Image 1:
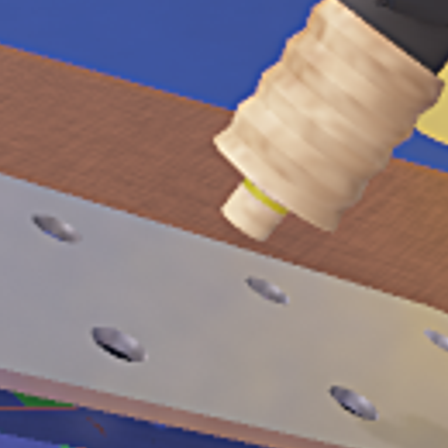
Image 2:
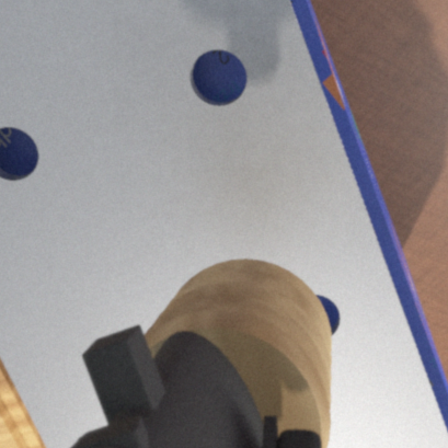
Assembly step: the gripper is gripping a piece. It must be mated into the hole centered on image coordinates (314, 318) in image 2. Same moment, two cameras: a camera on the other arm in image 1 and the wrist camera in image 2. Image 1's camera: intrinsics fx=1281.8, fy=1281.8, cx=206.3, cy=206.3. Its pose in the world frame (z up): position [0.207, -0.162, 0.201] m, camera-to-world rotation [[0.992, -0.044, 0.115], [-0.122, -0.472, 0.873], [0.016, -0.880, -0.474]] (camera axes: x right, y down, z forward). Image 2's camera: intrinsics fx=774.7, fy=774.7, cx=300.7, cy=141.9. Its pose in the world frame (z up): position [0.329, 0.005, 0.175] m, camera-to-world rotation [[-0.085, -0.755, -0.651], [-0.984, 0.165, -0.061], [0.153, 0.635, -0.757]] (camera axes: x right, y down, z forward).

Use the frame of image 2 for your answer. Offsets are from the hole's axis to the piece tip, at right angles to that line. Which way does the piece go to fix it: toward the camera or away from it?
Away from the camera, 10 mm.
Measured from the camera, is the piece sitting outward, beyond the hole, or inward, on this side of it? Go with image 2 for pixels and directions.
Inward
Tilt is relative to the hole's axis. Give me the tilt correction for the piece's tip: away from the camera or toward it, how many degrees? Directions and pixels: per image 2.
Toward the camera, 10°
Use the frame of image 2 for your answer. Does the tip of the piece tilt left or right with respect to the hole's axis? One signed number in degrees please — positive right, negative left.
3
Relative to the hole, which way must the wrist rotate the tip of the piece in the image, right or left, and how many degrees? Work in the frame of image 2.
Left, 3 degrees
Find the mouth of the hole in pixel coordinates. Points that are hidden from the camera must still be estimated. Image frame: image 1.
x=119, y=344
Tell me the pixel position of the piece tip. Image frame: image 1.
x=243, y=225
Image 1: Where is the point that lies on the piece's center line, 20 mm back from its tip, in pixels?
x=322, y=123
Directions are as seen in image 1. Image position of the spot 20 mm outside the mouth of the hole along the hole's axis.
x=177, y=232
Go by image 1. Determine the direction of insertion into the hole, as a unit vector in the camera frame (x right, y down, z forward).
[-0.44, 0.85, 0.28]
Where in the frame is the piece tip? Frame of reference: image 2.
x=252, y=325
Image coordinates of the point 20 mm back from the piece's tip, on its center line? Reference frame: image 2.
x=235, y=374
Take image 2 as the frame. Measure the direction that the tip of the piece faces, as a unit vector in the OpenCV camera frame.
[0.04, -0.07, 1.00]
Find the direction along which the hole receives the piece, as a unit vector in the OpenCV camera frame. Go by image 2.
[0.00, -0.25, 0.97]
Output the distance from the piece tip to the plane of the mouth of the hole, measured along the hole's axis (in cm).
2.2
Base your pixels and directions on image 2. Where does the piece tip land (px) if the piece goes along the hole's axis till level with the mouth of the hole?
x=260, y=264
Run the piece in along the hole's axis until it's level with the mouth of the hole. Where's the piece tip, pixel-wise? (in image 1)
x=179, y=344
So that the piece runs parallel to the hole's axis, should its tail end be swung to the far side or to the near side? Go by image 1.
near side
